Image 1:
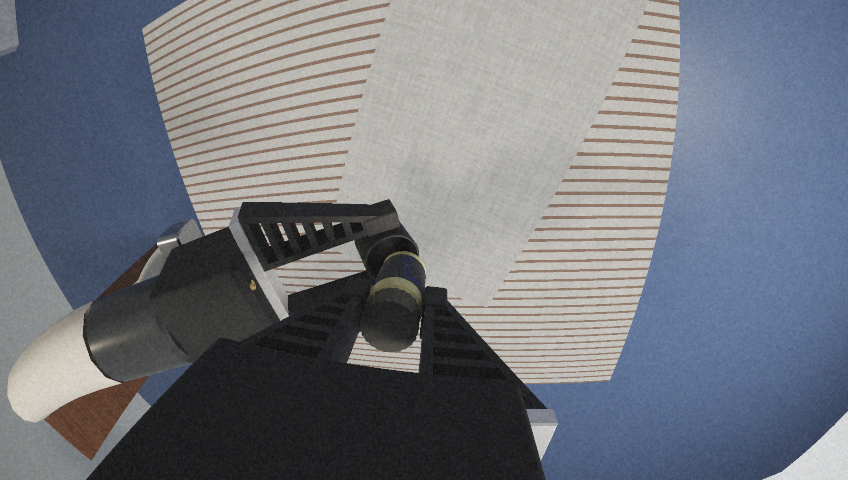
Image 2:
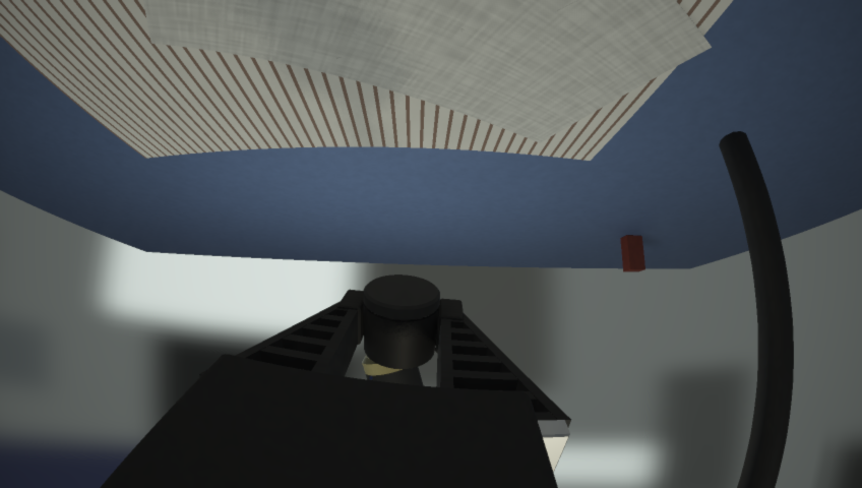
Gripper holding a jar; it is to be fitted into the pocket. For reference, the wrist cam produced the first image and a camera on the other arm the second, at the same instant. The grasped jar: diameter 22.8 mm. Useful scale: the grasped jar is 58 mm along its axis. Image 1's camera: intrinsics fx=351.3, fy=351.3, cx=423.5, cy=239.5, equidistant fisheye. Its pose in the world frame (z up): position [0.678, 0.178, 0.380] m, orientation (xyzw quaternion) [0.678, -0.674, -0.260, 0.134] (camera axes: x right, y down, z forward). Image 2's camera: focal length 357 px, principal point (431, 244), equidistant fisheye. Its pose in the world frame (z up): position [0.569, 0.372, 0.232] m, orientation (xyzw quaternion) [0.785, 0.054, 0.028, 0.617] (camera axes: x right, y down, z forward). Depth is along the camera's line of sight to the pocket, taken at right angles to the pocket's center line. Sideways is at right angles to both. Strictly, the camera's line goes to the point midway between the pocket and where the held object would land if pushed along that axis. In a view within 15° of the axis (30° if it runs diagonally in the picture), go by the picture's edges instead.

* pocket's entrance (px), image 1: (392, 260)
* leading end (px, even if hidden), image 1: (404, 271)
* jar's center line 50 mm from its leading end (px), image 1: (391, 317)
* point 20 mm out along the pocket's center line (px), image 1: (406, 282)
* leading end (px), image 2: (386, 351)
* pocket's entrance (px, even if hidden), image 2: (399, 348)
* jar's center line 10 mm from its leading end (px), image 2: (392, 372)
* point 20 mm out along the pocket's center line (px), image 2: (397, 384)
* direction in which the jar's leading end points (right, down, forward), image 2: [-0.25, -0.97, 0.06]
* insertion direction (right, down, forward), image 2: [0.08, -0.95, -0.31]
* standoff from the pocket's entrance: 5 mm
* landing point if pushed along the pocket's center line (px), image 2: (386, 342)
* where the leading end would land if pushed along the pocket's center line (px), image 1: (401, 266)
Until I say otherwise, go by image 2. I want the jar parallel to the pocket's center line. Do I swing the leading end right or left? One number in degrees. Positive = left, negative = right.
-17
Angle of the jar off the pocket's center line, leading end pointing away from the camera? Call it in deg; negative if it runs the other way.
24
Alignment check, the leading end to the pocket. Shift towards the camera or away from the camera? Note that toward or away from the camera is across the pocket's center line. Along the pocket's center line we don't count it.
towards
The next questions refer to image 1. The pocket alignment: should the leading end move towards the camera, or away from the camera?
towards
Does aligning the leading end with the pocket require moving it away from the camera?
no
